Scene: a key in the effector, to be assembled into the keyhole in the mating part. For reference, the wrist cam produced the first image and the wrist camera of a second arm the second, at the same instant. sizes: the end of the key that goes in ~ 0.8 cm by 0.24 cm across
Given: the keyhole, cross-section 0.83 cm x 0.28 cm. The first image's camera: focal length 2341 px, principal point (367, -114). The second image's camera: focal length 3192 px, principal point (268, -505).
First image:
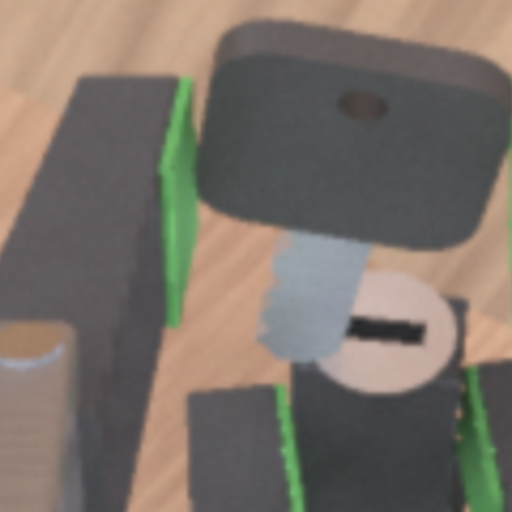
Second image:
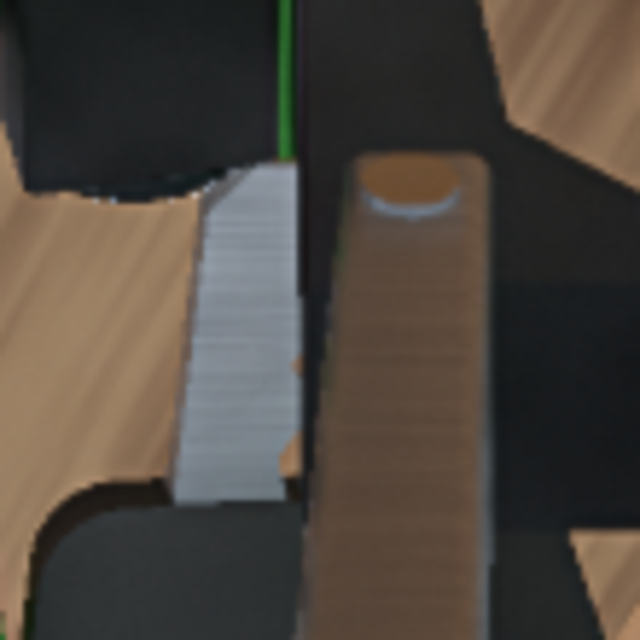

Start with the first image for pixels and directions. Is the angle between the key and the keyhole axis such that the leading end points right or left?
left
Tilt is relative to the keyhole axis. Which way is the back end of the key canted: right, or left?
It's canted right.
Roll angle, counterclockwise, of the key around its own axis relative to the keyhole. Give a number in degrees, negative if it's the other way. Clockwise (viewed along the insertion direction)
1
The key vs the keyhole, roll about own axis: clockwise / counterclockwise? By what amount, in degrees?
1° counterclockwise
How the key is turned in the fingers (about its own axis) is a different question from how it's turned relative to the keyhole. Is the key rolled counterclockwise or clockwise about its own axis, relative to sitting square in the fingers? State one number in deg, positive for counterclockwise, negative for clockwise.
-5
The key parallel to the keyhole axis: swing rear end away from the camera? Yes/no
yes
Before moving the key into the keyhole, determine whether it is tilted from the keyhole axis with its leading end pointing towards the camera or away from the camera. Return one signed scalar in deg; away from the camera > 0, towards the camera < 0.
8
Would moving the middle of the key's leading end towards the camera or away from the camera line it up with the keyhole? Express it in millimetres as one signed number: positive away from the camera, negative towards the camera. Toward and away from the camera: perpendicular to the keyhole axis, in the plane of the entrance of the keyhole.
2.8
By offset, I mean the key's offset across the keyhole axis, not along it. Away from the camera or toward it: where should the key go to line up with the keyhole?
Away from it
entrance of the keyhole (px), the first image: (380, 330)
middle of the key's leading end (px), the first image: (292, 350)
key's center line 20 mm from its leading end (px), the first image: (324, 235)
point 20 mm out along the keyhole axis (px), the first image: (387, 189)
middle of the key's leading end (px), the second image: (272, 158)
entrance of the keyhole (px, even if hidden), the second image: (136, 138)
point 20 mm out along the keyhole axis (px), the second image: (141, 407)
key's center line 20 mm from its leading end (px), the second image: (235, 453)
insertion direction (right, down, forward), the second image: [0.00, -0.93, -0.36]
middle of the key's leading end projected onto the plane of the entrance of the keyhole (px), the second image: (272, 152)
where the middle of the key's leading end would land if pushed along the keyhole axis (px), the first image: (292, 352)
